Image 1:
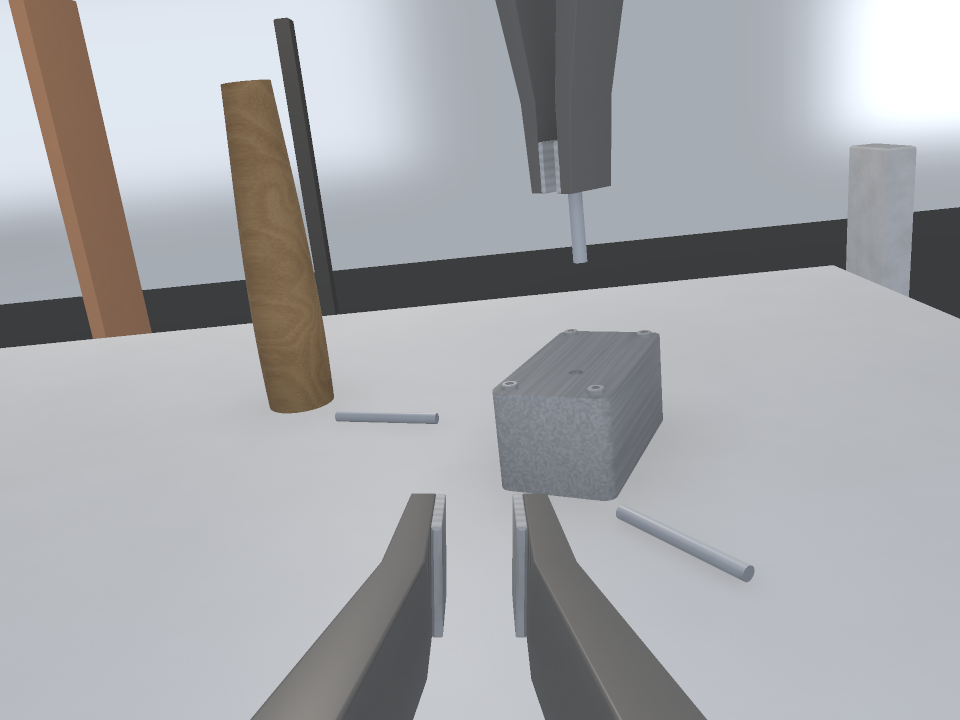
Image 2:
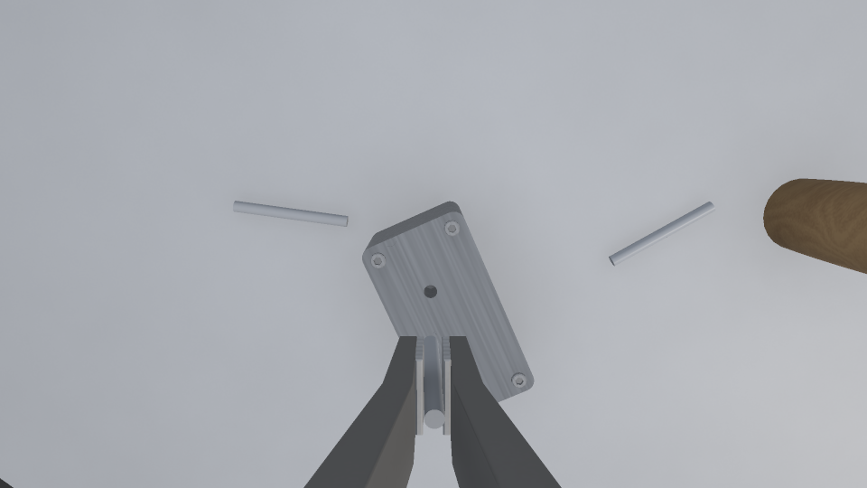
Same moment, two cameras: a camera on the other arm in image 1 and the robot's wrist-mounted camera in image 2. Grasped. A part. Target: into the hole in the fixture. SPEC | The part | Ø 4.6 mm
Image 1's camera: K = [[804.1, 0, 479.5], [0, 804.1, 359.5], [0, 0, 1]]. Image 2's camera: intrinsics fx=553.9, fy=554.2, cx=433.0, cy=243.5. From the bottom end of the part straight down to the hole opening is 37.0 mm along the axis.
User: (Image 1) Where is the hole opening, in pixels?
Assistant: (575, 372)
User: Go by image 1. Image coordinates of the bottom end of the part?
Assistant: (580, 261)
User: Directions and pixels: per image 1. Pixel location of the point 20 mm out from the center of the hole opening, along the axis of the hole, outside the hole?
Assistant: (571, 315)
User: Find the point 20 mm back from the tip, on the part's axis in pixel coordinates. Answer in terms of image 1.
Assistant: (575, 201)
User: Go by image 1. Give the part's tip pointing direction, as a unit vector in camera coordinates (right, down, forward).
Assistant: [0.11, 0.96, 0.27]
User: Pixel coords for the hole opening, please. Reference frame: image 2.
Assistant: (430, 291)
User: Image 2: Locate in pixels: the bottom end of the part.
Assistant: (430, 342)
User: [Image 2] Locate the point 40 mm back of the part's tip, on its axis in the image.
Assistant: (433, 404)
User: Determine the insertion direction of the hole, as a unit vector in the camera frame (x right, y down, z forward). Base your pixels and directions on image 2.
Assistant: [-0.01, -0.18, 0.98]
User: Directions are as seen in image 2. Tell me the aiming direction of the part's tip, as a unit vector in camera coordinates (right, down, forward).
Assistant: [-0.02, -0.19, 0.98]
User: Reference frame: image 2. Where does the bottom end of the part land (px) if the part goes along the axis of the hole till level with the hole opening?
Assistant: (430, 306)
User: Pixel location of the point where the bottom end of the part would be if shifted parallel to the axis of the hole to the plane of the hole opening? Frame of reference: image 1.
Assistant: (587, 367)
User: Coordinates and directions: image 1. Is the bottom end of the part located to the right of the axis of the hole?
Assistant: Yes
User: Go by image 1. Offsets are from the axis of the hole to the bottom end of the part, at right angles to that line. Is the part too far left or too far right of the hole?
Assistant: right
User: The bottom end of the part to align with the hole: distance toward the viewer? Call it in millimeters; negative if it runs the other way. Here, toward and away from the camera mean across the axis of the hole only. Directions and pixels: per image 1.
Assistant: 4.3
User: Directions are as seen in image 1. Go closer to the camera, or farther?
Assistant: Closer.
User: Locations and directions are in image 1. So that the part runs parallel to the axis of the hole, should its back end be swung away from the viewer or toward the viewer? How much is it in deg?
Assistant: Toward, 1°
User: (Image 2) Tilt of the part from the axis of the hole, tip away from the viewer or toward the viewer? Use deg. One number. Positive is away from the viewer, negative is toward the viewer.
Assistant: 0
